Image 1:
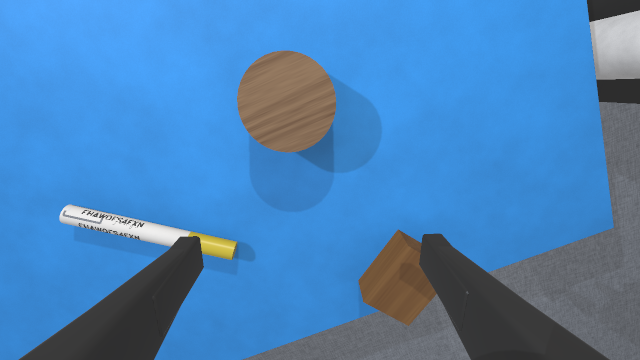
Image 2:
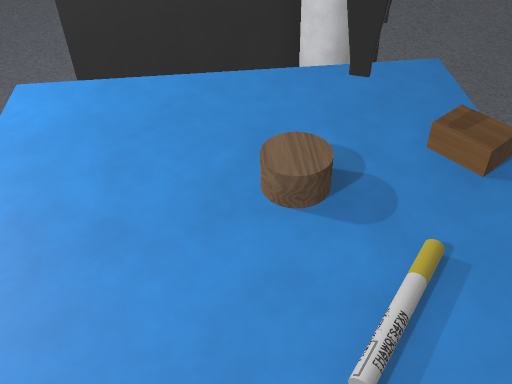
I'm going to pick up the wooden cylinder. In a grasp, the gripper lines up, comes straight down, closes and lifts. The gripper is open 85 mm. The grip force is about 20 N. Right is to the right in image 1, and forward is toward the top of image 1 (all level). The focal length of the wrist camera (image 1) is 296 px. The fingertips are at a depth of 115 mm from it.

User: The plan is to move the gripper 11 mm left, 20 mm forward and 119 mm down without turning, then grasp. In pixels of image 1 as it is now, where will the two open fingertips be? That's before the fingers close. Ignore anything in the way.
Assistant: (239, 143) and (352, 143)

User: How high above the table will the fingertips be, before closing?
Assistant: 18 mm

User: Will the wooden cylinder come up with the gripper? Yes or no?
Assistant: No

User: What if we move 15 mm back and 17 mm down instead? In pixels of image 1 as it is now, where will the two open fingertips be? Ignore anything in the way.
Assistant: (219, 261) and (404, 259)

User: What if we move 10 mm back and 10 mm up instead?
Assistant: (196, 292) and (427, 288)

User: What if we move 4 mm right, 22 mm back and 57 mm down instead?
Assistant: (248, 234) and (390, 233)

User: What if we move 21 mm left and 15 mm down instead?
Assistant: (164, 235) and (360, 233)

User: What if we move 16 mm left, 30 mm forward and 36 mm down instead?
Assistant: (188, 156) and (367, 155)

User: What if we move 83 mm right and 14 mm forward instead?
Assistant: (419, 216) and (637, 214)

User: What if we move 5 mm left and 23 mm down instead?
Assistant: (208, 226) and (392, 224)

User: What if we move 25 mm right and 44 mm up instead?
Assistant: (243, 345) and (579, 338)
